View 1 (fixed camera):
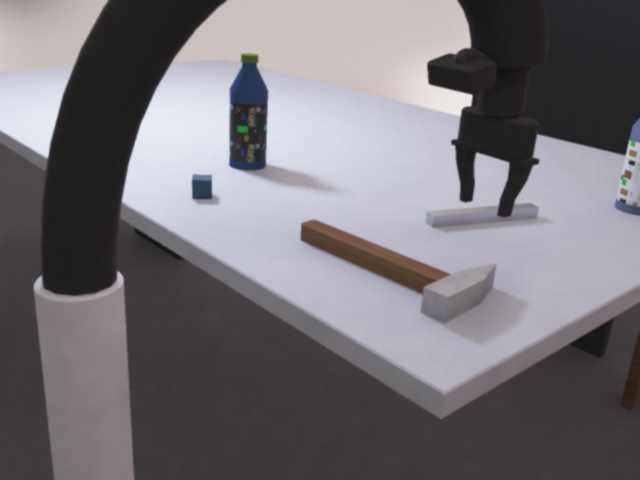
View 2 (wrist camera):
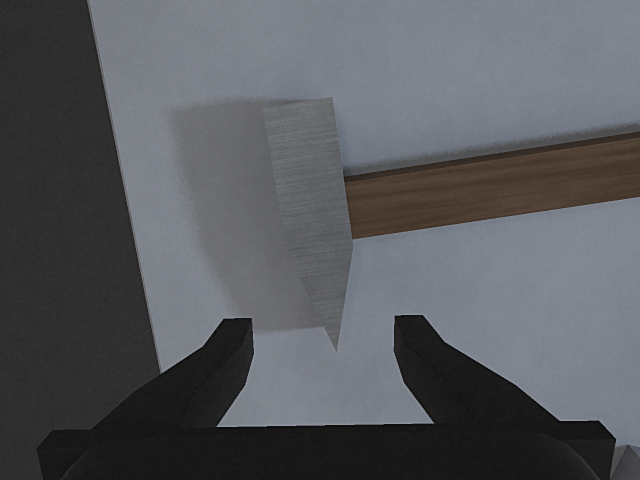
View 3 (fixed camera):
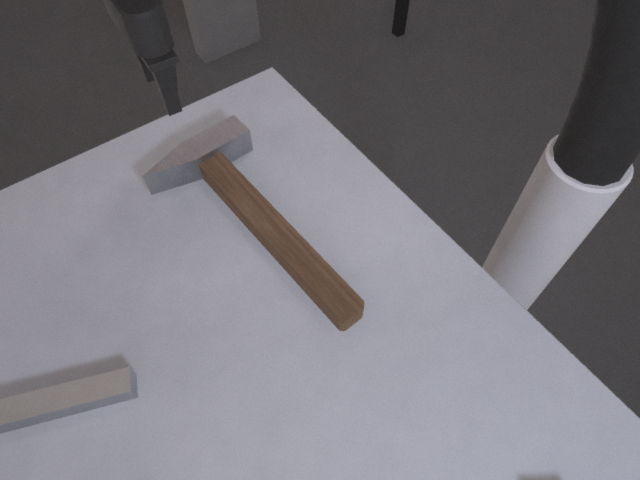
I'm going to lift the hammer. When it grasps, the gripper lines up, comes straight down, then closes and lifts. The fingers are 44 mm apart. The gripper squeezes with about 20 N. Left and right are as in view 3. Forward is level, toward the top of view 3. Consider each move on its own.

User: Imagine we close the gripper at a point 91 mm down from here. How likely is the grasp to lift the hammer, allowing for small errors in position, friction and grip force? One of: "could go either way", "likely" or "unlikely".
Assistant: could go either way

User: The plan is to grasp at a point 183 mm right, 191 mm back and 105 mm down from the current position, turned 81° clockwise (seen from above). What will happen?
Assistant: The fingers miss it, and close on air.
